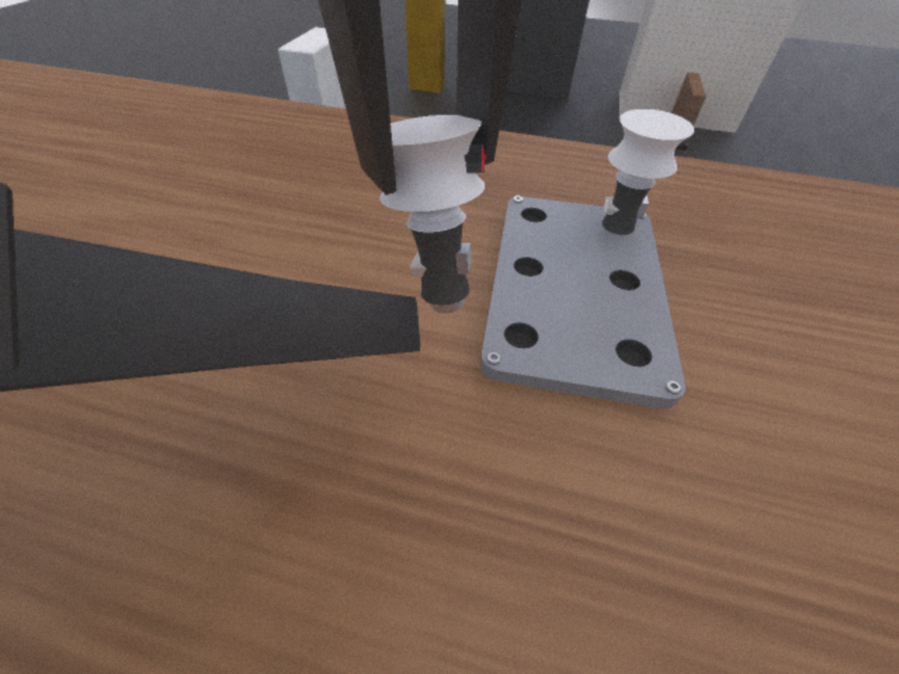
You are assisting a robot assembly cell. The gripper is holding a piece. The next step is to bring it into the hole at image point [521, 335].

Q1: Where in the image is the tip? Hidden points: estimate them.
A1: [447, 304]

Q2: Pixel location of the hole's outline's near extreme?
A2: [520, 347]

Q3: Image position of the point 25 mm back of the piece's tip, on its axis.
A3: [439, 245]

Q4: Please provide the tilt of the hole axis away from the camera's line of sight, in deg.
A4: 43°

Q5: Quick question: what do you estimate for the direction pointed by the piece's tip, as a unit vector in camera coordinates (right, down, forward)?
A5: [0.11, 0.78, 0.61]

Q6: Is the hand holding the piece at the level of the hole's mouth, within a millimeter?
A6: no

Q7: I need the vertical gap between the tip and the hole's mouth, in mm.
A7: 25.6 mm

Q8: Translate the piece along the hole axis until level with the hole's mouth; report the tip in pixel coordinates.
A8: [445, 346]

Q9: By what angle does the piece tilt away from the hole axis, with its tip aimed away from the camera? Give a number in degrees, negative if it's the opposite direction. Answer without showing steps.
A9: -10

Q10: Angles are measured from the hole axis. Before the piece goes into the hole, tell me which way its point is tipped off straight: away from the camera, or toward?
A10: Toward

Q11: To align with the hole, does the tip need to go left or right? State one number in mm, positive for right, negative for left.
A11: 32.2

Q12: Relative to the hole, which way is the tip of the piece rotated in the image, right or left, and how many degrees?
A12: Right, 9 degrees

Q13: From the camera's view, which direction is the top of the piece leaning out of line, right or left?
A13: Left

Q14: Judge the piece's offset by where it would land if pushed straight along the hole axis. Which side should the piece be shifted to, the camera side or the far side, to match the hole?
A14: The far side, 12.3 mm.

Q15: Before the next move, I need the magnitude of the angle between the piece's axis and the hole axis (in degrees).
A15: 13°
